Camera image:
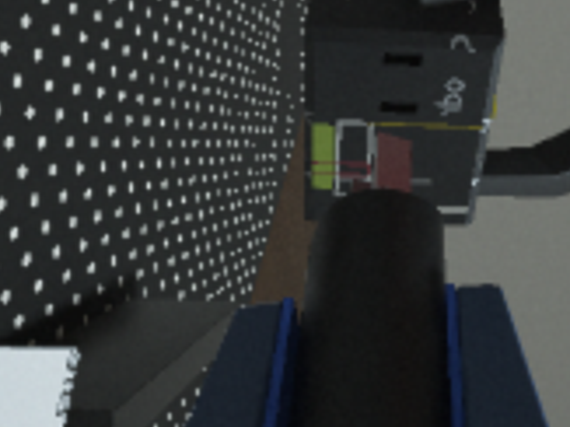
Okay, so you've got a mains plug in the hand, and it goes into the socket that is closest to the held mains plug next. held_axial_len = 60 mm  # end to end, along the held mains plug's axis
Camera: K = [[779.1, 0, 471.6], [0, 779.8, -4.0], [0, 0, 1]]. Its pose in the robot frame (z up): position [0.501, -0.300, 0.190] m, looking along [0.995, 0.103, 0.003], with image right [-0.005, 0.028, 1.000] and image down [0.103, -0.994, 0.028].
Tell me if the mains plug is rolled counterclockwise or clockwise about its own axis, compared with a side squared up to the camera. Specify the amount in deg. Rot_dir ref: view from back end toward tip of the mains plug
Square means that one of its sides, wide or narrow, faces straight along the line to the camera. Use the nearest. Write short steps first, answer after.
Across its tip, its midline runs from (363, 156) to (395, 165)
Square to the camera, that would run from (362, 160) to (397, 161)
So it's rolled about 20° clockwise
Final answer: clockwise, 20°

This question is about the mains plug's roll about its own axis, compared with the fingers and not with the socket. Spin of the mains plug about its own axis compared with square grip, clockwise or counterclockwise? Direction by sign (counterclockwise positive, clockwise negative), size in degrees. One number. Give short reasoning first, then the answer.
Across its tip, its midline runs from (363, 156) to (395, 165)
Square in the fingers, that would run from (362, 162) to (397, 159)
So it's rolled about 27° clockwise
Final answer: -27

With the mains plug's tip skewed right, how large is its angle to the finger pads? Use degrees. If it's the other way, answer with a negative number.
0

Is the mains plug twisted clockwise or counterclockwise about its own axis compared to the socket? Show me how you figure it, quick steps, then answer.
Across its tip, its midline runs from (363, 156) to (395, 165)
Matched to the socket, that would run from (362, 160) to (397, 161)
So it's rolled about 18° clockwise
Final answer: clockwise

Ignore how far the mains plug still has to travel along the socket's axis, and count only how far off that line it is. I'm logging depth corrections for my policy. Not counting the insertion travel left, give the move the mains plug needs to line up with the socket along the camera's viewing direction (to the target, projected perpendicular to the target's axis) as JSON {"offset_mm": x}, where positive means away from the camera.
{"offset_mm": -3.2}

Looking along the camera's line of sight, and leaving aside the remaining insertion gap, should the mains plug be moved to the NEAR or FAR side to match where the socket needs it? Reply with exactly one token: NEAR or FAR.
NEAR

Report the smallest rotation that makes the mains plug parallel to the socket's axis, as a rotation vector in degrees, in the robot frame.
[0, 0, 0]

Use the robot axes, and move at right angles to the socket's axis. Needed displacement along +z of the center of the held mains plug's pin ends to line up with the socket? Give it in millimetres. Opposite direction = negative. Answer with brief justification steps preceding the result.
Move right ≈ 3.6 mm, along [0.10, 0.01, 1.00]
Move farther from the camera ≈ -3.2 mm, along [0.64, -0.77, -0.05]
z: 3.6 × 1.0 + -3.2 × -0.05 = 3.8 mm
Final answer: 3.8

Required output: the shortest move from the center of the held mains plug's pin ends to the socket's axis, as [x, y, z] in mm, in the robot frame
[-1.7, 2.5, 3.8]

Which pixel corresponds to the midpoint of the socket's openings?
(400, 84)

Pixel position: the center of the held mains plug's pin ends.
(379, 161)

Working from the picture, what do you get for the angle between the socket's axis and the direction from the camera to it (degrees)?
40°

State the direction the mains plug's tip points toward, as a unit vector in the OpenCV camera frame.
[-0.07, -0.56, 0.83]

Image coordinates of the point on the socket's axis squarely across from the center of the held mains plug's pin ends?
(400, 148)

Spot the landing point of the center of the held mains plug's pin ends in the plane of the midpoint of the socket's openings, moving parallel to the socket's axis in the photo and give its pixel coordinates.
(382, 96)
